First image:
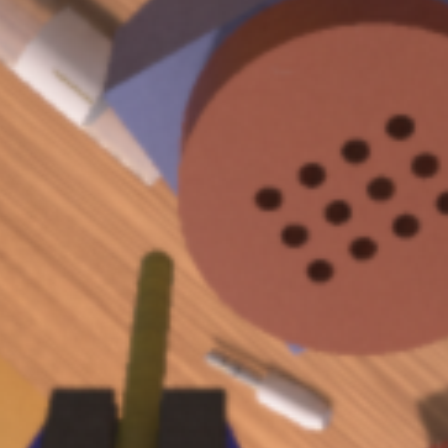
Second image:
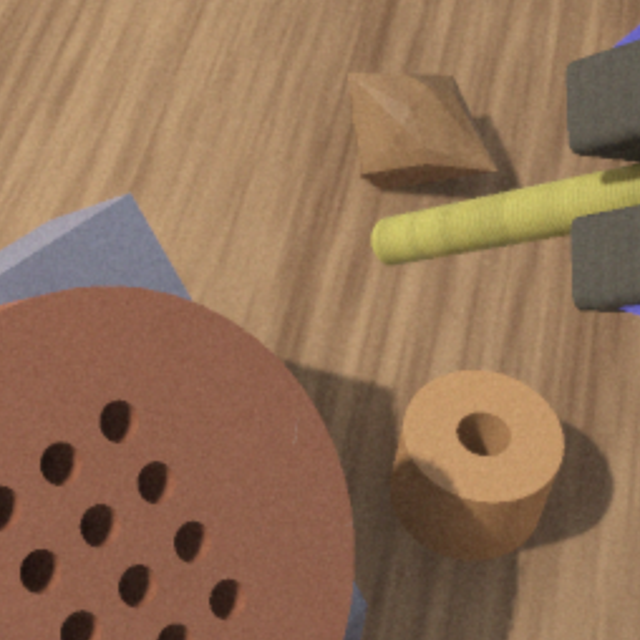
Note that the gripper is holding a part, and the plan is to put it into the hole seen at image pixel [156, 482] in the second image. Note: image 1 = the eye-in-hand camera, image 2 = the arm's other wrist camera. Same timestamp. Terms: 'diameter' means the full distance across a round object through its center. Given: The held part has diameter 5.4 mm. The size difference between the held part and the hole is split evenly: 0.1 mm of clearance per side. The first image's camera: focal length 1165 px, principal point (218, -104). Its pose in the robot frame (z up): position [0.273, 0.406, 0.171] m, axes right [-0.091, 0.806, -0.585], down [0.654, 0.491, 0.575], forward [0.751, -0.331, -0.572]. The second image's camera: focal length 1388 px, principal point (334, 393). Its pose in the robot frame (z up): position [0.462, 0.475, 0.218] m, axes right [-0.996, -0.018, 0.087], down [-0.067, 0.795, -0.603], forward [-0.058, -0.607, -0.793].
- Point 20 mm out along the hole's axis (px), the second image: (232, 486)

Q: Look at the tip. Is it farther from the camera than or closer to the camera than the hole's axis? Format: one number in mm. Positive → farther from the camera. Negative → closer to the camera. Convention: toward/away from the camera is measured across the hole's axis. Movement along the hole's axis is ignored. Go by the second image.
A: 11.0

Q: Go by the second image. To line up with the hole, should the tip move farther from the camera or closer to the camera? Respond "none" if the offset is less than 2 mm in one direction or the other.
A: Closer
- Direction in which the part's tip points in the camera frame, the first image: [0.01, -0.25, 0.97]
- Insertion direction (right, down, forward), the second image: [-0.56, 0.03, 0.83]
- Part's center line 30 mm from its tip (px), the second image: (593, 202)
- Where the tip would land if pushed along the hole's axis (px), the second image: (211, 278)

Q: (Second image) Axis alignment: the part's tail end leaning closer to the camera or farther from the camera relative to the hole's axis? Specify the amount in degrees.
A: Farther, 4°
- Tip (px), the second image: (390, 241)
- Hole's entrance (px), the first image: (312, 175)

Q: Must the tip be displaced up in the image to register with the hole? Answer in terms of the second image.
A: No

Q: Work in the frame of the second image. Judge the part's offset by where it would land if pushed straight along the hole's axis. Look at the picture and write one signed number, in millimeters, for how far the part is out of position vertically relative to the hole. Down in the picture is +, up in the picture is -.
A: -26.7 mm
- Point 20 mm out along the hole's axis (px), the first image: (320, 236)
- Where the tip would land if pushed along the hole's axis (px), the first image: (168, 133)
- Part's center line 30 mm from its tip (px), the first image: (143, 393)
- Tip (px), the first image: (157, 265)

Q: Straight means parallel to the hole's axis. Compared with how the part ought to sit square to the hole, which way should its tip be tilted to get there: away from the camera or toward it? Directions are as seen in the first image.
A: Toward it

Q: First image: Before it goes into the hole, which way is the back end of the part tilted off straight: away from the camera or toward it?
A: The back end is tilted 4° toward the camera.
